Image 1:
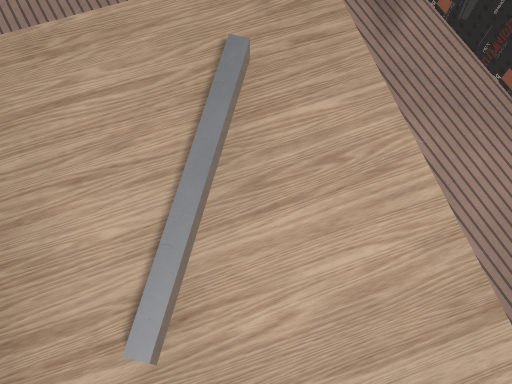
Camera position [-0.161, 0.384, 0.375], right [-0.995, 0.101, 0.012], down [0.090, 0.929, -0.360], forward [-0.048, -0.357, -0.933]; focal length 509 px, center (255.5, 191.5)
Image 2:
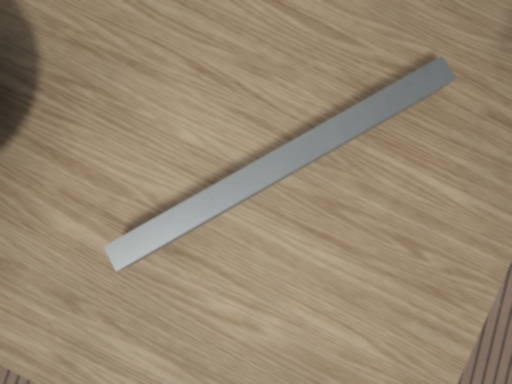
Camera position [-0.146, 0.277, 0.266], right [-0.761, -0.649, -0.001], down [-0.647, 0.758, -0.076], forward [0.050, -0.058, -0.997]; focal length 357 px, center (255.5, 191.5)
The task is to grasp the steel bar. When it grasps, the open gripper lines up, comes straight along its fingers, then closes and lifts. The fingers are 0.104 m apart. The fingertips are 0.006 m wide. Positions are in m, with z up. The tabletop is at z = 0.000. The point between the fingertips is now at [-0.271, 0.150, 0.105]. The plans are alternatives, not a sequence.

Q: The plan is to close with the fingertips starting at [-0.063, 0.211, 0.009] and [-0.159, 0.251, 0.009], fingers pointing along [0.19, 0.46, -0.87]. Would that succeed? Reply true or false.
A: true

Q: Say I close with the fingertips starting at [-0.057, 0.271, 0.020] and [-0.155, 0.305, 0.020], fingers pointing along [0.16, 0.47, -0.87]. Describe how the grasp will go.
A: It swings in the fingers, since they grip too far from its center of mass.

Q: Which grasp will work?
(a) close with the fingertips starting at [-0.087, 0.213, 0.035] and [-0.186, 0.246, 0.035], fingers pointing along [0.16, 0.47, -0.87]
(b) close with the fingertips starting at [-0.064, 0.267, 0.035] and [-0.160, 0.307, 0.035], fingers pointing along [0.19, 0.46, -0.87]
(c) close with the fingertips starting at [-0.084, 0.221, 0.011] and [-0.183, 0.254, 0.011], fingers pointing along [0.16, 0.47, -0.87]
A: (c)

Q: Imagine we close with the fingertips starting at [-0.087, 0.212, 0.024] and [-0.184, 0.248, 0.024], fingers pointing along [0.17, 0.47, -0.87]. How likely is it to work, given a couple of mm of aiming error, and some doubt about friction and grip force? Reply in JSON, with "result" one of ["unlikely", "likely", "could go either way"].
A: {"result": "likely"}

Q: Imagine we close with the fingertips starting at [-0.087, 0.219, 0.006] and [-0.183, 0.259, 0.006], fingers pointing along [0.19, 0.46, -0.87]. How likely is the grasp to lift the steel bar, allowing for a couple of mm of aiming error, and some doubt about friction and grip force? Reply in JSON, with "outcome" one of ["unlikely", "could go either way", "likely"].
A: {"outcome": "likely"}

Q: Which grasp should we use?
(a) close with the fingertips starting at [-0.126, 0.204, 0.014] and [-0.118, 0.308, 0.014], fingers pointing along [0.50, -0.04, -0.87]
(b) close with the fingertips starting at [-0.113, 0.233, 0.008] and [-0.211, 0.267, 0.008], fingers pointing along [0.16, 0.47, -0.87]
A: (b)

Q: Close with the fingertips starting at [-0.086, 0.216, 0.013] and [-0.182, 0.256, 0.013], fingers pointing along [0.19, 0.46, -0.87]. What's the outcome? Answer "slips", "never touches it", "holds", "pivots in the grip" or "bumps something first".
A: holds
